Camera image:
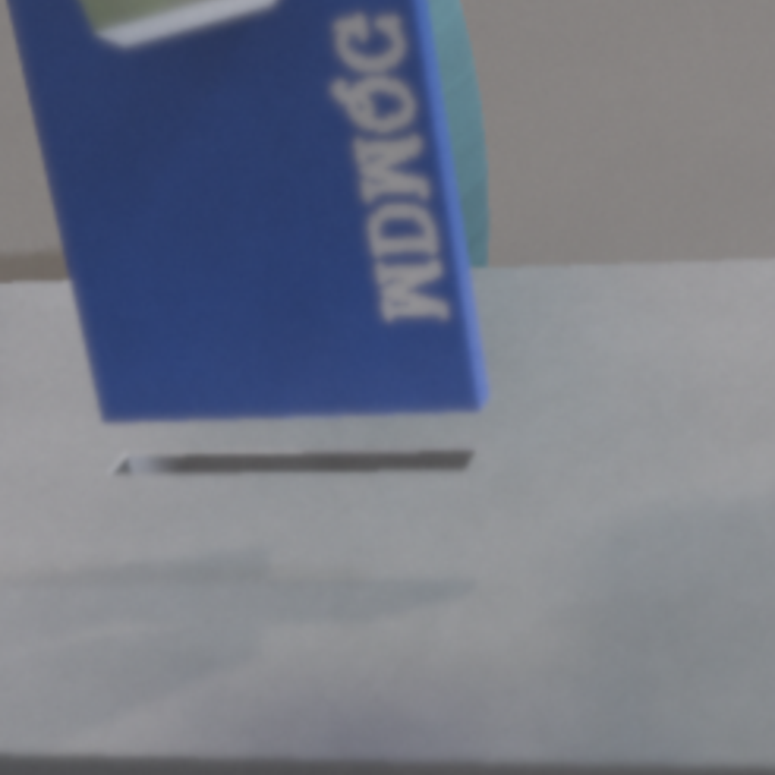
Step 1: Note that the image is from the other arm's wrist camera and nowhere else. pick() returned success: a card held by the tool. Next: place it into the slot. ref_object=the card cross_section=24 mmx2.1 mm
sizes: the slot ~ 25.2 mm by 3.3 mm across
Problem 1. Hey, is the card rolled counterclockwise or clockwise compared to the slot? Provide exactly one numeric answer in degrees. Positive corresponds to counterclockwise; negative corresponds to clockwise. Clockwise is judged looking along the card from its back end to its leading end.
0.8

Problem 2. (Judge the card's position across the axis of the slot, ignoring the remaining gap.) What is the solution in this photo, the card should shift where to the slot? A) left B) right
A

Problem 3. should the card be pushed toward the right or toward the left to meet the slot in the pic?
toward the left

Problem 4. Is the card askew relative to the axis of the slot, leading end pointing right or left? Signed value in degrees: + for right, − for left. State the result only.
0.0

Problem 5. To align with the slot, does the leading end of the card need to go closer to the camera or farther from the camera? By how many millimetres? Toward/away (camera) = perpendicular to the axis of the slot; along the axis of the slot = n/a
18.6 mm farther
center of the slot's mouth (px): [290, 460]
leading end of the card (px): [293, 412]
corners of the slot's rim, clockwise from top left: [126, 452], [476, 447], [462, 469], [109, 473]
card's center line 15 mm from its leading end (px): [247, 171]
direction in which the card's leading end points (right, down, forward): [0.13, 0.86, 0.49]
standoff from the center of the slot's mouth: 11.1 mm
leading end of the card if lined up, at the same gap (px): [260, 306]
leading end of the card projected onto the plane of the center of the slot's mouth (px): [325, 577]
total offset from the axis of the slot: 18.6 mm
